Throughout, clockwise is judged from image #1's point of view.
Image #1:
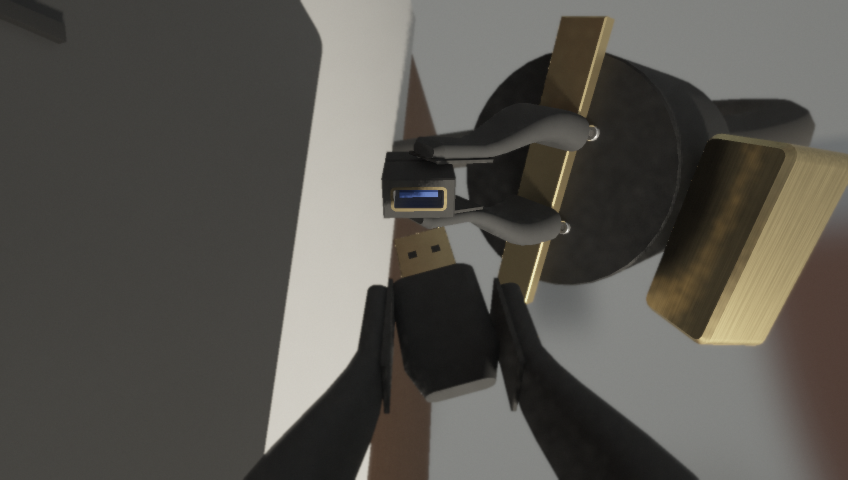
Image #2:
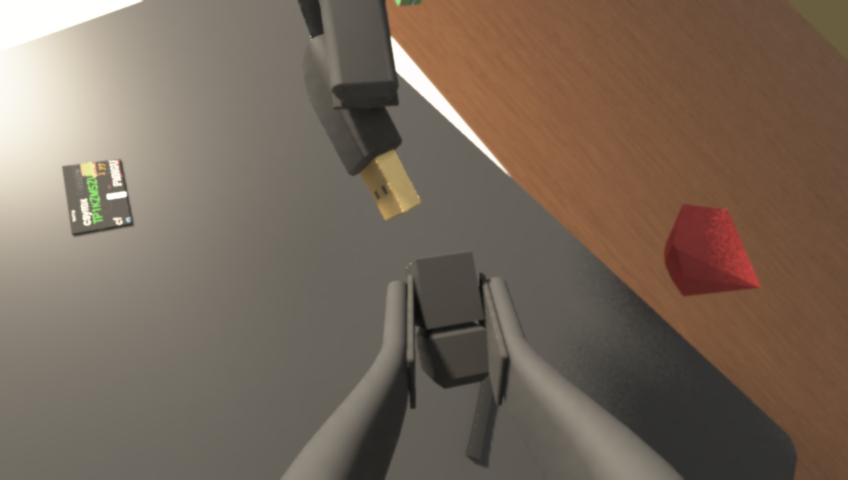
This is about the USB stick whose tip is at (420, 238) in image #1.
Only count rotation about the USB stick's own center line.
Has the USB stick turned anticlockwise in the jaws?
Yes
